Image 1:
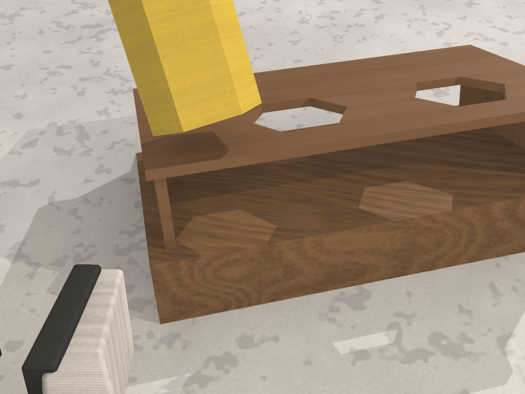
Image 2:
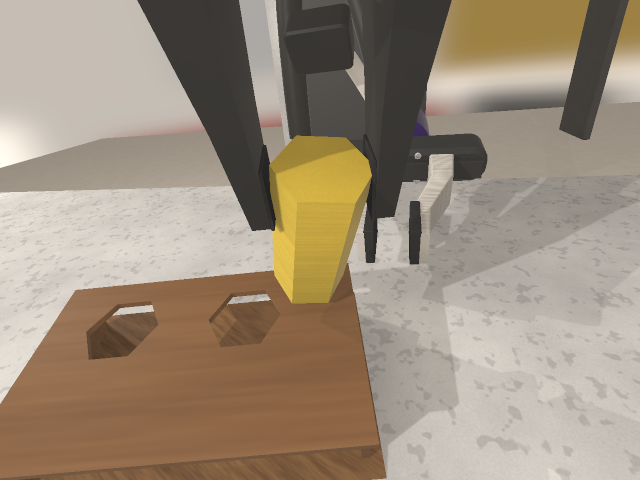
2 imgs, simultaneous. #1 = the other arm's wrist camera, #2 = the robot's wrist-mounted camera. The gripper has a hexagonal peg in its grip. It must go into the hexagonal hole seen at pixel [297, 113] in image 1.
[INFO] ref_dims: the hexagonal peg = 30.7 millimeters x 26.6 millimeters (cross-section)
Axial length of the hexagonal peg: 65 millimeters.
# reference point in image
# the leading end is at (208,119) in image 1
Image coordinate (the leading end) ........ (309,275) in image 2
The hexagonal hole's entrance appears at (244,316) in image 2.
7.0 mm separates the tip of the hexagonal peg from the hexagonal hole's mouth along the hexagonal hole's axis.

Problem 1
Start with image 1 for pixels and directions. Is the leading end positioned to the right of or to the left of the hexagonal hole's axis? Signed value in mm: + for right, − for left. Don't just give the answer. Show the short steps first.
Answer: Leading end at (208,119), hexagonal hole at (297,113)
Gap along the axis ≈ 7.0 mm
Pushed straight in, it lands at (210,143)
Its miss has a component of 88.9 px left
Scale that way ≈ 3.46 px/mm
Offset = 88.9 / 3.46 = 25.7 mm
Final answer: -25.7
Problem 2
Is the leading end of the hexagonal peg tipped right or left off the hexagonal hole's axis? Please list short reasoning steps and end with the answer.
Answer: Leading end at (208,119)
20 mm back along its center line: (185,45)
If it were straight, that would be at (199,44)
The difference has a component of 15.6 px left
At about 3.87 px/mm, that's 15.6 / 3.87 = 4.0 mm
Its rear end leans asin(4.0 / 20) = 12° that way, so its leading end points right
Final answer: Right
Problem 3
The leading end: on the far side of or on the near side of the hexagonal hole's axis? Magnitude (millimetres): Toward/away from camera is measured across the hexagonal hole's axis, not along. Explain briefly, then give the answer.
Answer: Image 1: leading end at (208,119), hexagonal hole at (297,113)
Image 2: leading end at (309,275), hexagonal hole at (244,316)
Let g be the gap along the axis, d the offset away from image 1's camera, and s the offset to the right in image 1
s ≈ -25.7 mm
In image 1 it looks -0.2 mm out along the axis: 0.95 g + 0.33 d + 0.02 s = -0.2
In image 2 it looks 5.1 mm out along the axis: 0.63 g - 0.64 d + 0.44 s = 5.1
Solving: g = 6.9 mm, d = -18.9 mm
Final answer: Near side, 18.9 mm
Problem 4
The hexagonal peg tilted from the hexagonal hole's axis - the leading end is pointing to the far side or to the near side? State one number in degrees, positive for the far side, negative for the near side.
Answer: -13
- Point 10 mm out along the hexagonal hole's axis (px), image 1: (296,81)
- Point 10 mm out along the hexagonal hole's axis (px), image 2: (239,301)
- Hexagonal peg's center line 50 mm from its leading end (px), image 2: (319,201)
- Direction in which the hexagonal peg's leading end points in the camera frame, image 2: [-0.09, 0.58, 0.81]
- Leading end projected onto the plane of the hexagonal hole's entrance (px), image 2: (310,285)
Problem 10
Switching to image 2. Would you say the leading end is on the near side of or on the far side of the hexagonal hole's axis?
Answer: Far side
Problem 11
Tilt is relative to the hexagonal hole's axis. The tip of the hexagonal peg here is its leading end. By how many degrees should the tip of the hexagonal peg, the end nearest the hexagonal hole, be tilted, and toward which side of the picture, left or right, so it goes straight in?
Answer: 5° to the right
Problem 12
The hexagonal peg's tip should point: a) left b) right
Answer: b
